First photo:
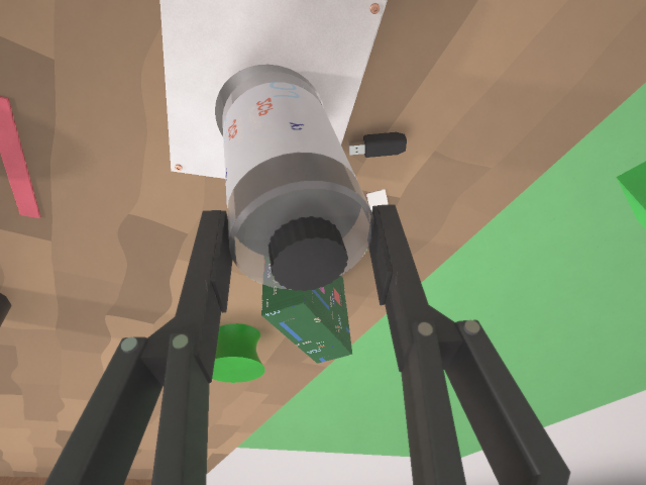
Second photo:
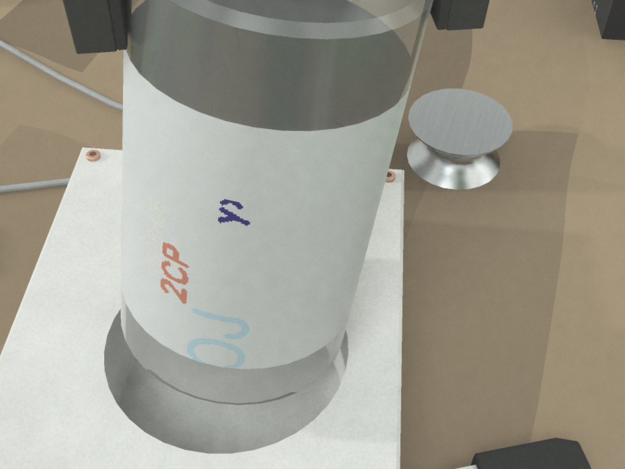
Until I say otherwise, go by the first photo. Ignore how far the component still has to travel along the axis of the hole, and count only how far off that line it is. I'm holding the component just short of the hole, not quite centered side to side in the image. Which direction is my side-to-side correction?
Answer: Leftward.
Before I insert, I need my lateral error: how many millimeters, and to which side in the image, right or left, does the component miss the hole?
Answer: 2.1 mm, right
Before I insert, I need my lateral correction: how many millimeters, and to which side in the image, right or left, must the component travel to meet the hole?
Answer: 2.1 mm, left
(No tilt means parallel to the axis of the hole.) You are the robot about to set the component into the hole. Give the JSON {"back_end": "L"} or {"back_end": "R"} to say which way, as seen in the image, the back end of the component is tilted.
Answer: {"back_end": "R"}
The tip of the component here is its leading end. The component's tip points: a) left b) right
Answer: a
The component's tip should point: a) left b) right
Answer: b
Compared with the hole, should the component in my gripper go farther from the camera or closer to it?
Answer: It should go farther from the camera.
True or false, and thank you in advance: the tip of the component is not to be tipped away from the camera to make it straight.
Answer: True
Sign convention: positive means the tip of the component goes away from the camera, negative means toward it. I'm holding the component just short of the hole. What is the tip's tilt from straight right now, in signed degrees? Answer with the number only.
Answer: 5
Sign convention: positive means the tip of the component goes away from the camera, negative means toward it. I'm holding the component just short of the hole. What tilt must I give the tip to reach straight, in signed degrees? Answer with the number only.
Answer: -5
